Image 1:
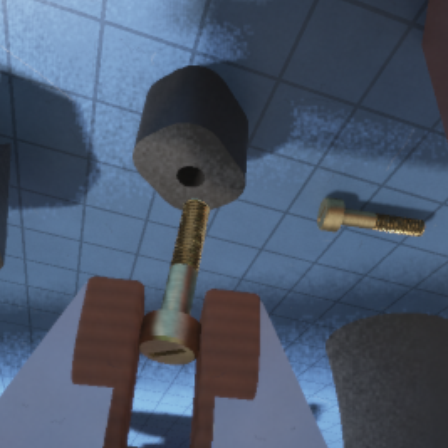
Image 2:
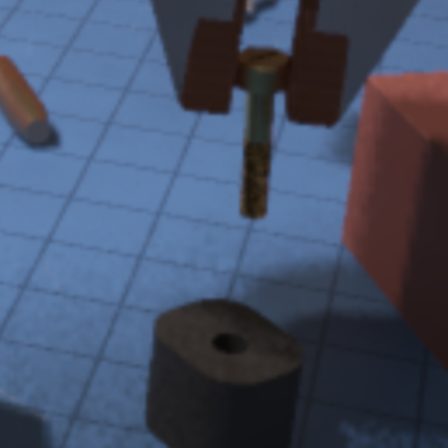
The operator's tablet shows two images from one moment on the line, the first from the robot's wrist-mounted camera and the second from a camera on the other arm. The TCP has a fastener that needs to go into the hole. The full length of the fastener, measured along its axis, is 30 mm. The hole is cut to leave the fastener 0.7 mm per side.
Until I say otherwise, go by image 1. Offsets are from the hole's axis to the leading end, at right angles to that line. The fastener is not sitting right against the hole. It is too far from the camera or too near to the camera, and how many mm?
Too near to the camera, by 11.7 mm.
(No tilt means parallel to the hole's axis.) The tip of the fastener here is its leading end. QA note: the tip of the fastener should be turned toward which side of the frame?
Left
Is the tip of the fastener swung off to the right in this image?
Yes.
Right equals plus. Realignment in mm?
-2.1 mm
